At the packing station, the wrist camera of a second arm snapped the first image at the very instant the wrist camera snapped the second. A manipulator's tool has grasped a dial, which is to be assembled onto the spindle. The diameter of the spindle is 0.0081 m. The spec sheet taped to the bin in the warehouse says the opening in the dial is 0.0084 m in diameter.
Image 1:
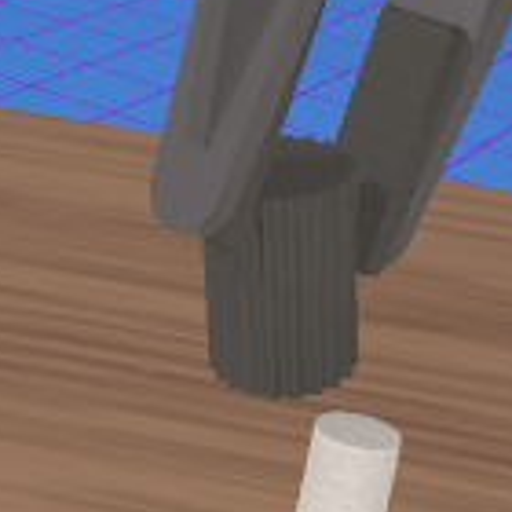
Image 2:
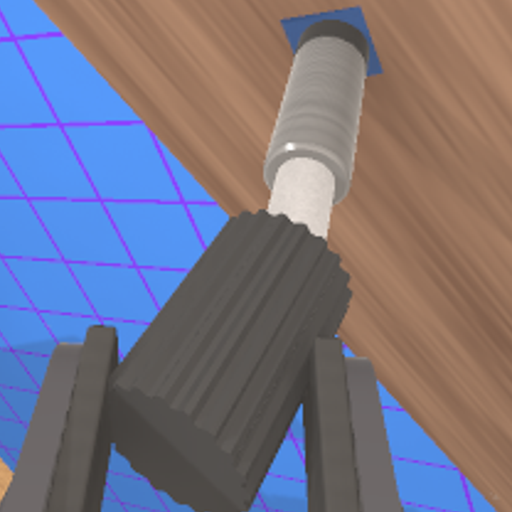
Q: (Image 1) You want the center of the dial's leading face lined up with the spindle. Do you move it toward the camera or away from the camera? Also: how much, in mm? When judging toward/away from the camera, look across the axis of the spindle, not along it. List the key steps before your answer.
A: Image 1: leading end at [283, 360], spindle at [358, 430]
Image 2: leading end at [284, 267], spindle at [275, 321]
Let g be the gap along the axis, d the offset away from image 1's camera, and s the offset to the right in image 1
s ≈ -8.3 mm
In image 1 it looks 5.1 mm out along the axis: 0.93 g + 0.38 d + 0.01 s = 5.1
In image 2 it looks -5.1 mm out along the axis: 0.81 g - 0.43 d + 0.4 s = -5.1
Solving: g = 2.2 mm, d = 8.3 mm
So: toward, 8.3 mm

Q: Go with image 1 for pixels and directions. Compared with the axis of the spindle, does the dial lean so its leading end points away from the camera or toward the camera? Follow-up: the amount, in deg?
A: away, 12°

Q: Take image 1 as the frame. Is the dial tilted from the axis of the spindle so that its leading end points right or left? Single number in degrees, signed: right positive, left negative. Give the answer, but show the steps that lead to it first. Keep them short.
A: Leading end at [283, 360]
20 mm back along its center line: [277, 174]
If it were straight, that would be at [321, 165]
The difference has a component of 40.2 px left
At about 10.7 px/mm, that's 40.2 / 10.7 = 3.8 mm
Its rear end leans asin(3.8 / 20) = 11° that way, so its leading end points right
So: 11

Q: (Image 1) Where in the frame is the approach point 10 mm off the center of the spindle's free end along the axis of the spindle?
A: [379, 330]

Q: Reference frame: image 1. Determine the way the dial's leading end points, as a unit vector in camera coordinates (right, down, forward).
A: [0.06, 0.90, 0.42]

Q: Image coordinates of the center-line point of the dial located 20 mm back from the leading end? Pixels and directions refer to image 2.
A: [174, 444]

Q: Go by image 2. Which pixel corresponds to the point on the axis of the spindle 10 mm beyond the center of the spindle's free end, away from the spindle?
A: [257, 406]

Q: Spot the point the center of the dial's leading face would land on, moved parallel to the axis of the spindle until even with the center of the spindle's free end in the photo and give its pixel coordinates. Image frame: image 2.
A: [287, 250]

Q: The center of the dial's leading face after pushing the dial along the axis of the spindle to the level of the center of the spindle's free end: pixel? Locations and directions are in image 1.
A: [279, 380]

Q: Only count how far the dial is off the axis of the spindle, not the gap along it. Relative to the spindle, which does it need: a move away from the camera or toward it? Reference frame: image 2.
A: away

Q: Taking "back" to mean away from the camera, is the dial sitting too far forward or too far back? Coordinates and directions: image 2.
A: too far forward
